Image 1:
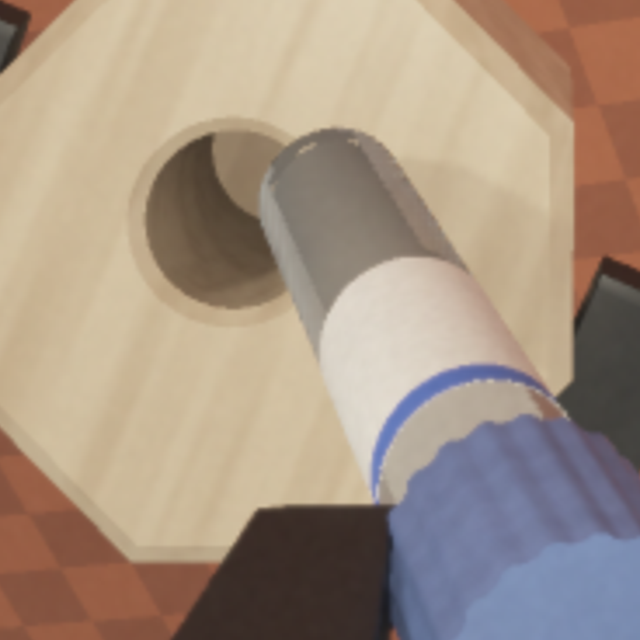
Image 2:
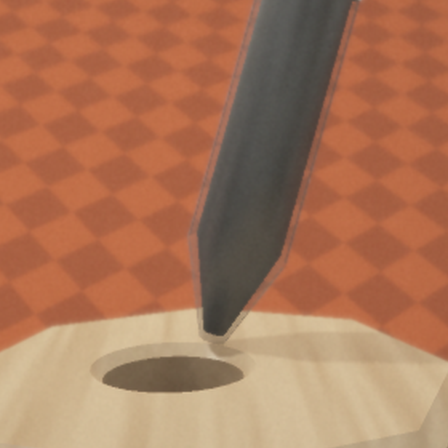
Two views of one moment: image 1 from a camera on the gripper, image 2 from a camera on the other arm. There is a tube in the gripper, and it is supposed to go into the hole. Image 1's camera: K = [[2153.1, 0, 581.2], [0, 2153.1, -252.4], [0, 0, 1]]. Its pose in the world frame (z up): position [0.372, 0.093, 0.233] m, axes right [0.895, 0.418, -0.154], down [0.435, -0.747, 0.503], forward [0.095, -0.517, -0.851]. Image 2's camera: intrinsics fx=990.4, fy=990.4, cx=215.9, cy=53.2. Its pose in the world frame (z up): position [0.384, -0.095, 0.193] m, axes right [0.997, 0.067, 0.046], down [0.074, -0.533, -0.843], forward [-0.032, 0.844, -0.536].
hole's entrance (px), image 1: (232, 222)
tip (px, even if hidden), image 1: (312, 161)
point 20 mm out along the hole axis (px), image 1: (187, 281)
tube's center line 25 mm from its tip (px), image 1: (371, 272)
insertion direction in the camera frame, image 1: [-0.01, 0.02, 1.00]
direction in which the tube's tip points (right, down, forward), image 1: [-0.27, -0.10, 0.96]
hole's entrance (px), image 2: (173, 365)
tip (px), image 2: (211, 339)
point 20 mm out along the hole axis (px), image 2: (169, 158)
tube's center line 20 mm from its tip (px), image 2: (264, 153)
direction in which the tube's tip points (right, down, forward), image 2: [-0.27, 0.96, 0.00]
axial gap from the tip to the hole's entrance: 0.5 mm
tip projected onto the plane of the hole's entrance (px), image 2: (211, 344)
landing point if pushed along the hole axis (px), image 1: (313, 160)

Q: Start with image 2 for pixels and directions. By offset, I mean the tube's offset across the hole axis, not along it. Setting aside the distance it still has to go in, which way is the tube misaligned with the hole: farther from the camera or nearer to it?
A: Farther

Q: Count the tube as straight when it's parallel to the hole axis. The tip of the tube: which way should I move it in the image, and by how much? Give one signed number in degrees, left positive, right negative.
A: -17°

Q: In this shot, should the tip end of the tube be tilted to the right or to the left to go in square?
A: It should be tilted to the right.

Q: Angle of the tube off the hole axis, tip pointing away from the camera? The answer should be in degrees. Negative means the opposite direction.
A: 1

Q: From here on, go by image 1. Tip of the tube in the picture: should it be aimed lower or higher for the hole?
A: lower
